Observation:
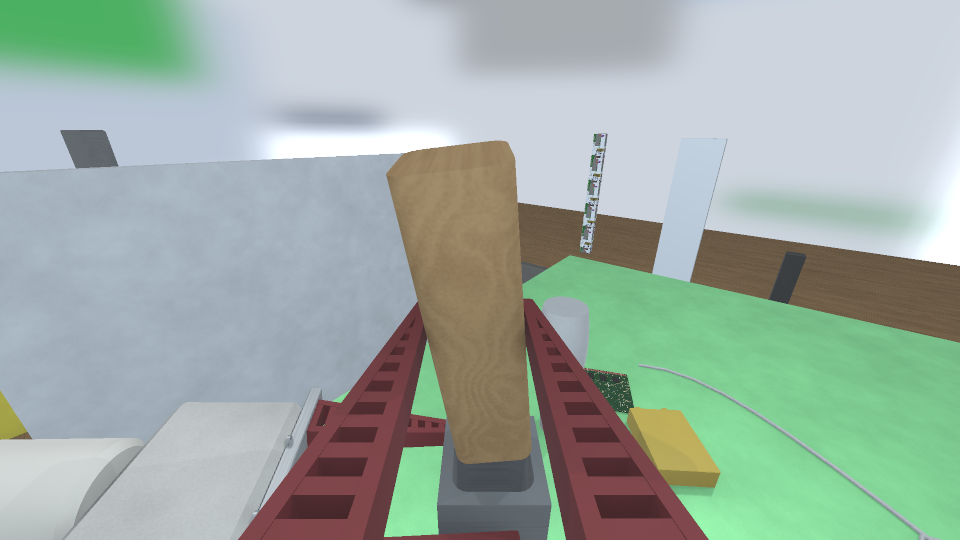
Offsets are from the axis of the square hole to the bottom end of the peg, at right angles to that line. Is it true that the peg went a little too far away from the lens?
Yes
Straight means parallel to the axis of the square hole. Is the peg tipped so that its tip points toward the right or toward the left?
Its tip points toward the right.
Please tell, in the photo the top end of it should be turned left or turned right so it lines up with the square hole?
right
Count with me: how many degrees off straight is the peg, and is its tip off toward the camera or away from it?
9 degrees, away from the camera.
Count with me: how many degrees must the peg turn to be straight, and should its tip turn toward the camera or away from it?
9 degrees, toward the camera.
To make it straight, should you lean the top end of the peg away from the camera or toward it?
away
